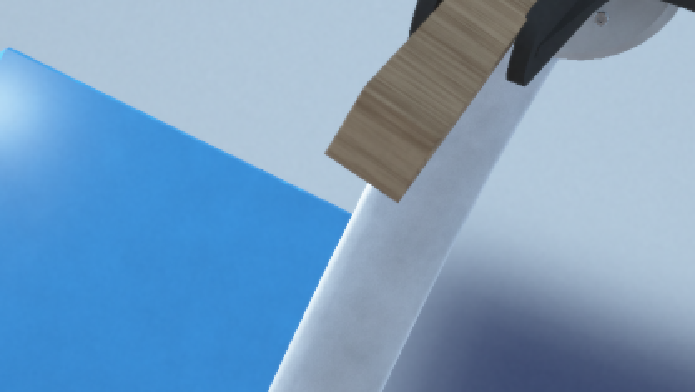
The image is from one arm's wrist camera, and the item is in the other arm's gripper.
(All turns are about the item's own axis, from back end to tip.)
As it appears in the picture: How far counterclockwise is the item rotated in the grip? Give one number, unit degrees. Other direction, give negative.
-16.4
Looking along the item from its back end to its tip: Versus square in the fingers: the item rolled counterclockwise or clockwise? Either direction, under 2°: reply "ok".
Counterclockwise
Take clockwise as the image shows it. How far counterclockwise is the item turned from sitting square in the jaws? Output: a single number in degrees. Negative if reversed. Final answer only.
-16.4
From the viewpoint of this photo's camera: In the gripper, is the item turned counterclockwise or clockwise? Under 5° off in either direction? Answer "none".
Clockwise
